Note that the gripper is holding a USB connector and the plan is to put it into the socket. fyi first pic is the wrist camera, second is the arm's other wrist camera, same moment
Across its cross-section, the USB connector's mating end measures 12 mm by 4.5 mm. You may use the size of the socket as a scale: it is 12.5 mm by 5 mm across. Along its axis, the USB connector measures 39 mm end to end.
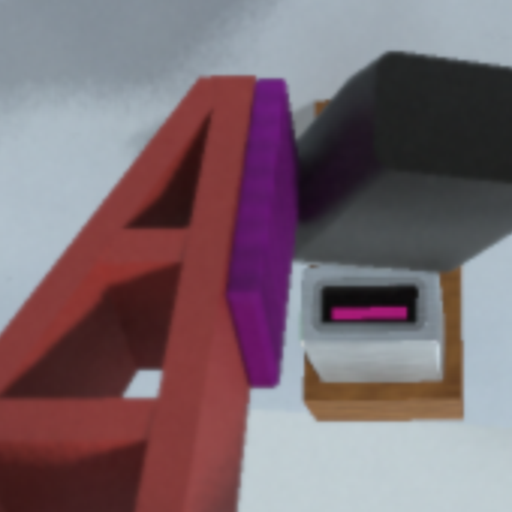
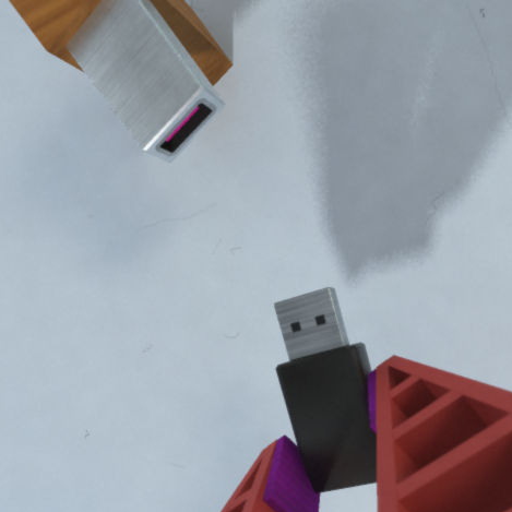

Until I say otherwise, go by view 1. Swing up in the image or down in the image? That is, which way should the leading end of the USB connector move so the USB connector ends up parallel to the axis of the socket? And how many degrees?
1.4° down

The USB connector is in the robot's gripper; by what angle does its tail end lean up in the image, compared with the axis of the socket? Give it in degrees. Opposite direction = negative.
-1.4

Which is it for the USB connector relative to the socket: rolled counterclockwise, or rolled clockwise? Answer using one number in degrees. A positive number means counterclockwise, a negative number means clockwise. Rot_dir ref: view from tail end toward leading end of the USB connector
0.0

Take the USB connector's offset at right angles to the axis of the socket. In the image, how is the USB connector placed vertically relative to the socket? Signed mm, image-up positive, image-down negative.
-4 mm

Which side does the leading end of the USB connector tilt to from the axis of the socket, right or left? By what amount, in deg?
21.8° left

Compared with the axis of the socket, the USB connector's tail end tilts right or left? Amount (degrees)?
21.8° right
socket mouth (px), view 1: (369, 304)
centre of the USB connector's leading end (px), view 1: (332, 245)
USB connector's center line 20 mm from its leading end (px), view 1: (396, 190)
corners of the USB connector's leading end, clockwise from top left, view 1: (274, 217), (390, 228), (389, 272), (271, 262)
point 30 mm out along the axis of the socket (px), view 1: (347, 238)
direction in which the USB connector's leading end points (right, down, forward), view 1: [-0.37, 0.37, 0.85]
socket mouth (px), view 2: (186, 128)
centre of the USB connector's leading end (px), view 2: (303, 295)
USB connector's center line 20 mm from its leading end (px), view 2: (330, 391)
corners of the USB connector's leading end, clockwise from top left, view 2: (272, 303), (328, 286), (334, 287), (280, 303)
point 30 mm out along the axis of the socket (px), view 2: (274, 247)
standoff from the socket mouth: 4.2 cm
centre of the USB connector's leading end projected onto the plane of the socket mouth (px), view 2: (175, 121)
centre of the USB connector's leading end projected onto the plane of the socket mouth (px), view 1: (366, 337)
